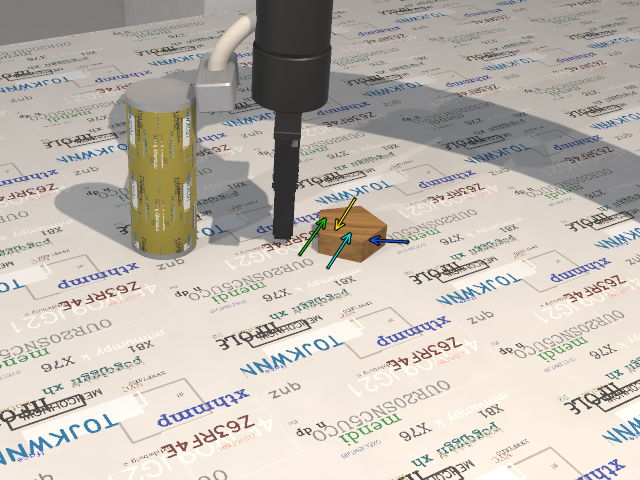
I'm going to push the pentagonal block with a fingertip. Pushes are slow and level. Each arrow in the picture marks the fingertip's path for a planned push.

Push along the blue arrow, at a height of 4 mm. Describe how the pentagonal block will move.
It slides along with almost no turn.
